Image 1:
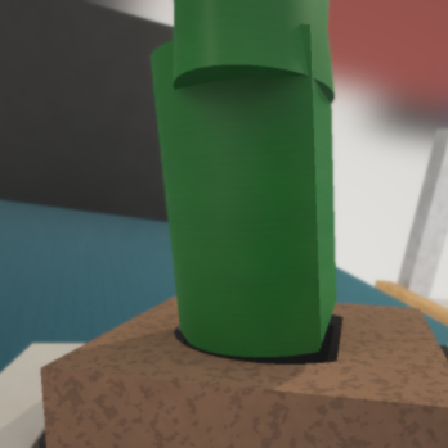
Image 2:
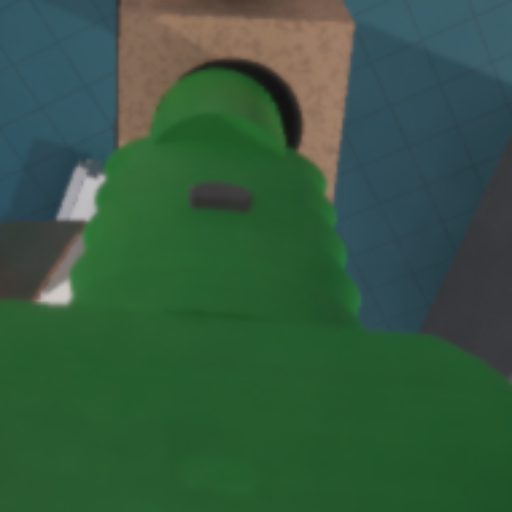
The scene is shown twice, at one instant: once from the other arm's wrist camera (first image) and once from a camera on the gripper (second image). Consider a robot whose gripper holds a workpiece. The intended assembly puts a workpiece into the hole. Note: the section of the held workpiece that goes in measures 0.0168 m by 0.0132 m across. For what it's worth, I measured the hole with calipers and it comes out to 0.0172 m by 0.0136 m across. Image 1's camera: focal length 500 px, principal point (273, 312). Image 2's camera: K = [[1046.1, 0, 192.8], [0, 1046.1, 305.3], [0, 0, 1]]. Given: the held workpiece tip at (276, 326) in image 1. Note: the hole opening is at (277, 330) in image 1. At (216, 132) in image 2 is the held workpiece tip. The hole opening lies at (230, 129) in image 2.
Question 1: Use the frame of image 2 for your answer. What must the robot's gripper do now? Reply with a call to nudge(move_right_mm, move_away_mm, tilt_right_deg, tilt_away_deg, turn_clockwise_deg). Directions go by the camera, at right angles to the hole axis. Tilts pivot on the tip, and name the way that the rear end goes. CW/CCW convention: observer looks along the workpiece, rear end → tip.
nudge(1.8, 0.1, 1, 5, -2)
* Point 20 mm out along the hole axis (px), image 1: (286, 100)
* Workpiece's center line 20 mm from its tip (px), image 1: (262, 83)
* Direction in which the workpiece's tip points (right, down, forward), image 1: [0.06, 0.97, 0.25]
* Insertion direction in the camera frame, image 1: [-0.03, 0.97, 0.23]
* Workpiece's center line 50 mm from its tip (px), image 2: (214, 294)
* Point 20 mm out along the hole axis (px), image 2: (237, 193)
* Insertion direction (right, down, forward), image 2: [-0.01, -0.50, 0.86]
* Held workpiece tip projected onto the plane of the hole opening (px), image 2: (216, 130)
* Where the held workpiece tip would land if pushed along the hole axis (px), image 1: (275, 336)
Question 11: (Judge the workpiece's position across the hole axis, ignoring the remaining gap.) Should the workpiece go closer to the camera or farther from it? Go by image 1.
Farther
